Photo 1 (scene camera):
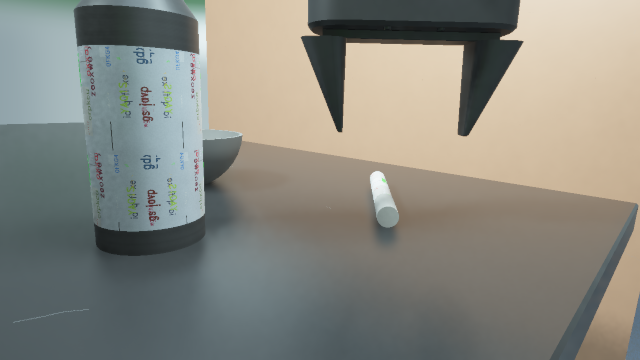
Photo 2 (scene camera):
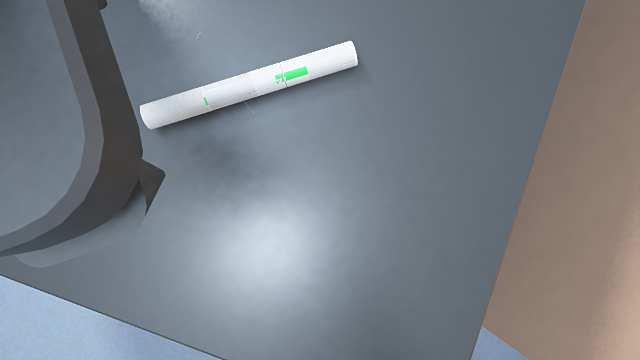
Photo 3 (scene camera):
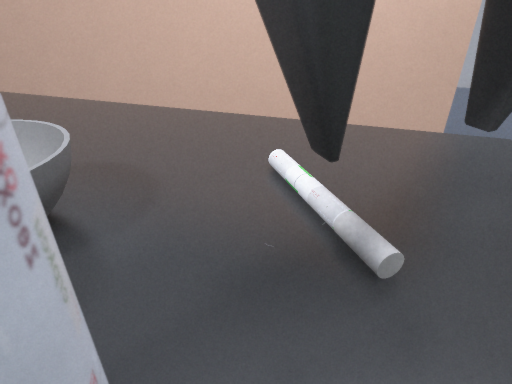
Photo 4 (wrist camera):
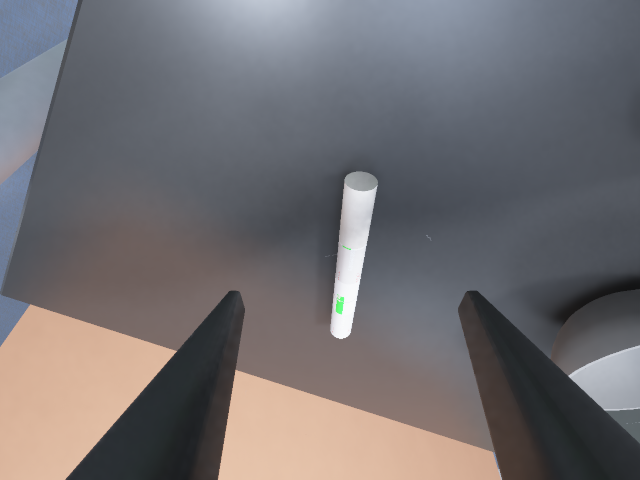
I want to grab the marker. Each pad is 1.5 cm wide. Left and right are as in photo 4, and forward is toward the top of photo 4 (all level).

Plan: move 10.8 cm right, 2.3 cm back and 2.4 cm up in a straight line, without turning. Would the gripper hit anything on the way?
No.
